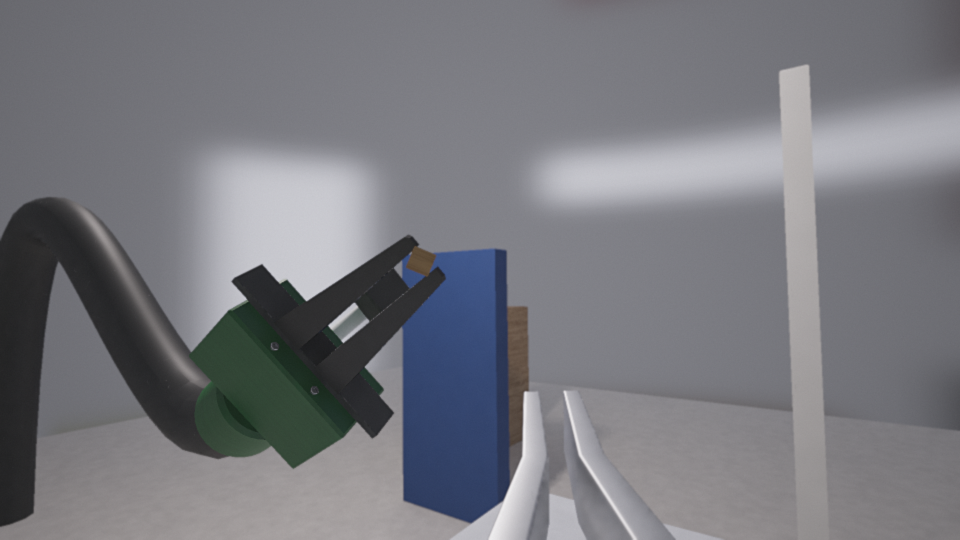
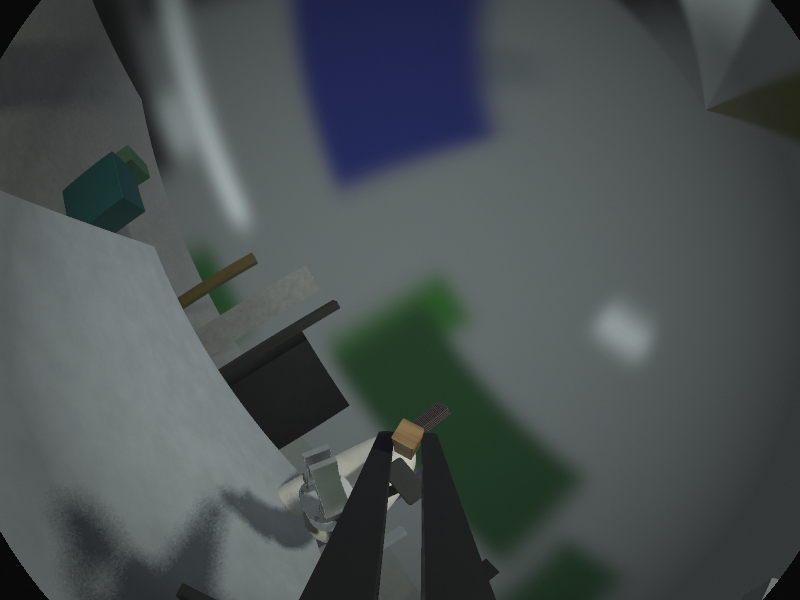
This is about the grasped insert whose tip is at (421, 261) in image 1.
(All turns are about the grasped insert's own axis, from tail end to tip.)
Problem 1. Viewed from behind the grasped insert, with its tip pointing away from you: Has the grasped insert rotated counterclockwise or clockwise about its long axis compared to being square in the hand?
clockwise
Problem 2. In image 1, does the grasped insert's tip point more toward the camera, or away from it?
toward
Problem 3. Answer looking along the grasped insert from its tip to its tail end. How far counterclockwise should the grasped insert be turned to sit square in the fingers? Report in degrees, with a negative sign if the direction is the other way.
-27
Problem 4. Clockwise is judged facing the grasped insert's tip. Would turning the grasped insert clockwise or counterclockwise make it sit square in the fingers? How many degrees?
clockwise, 27°
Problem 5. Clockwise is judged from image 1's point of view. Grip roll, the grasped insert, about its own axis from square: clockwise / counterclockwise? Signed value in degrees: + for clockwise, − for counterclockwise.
-27
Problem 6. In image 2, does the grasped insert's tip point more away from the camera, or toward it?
away
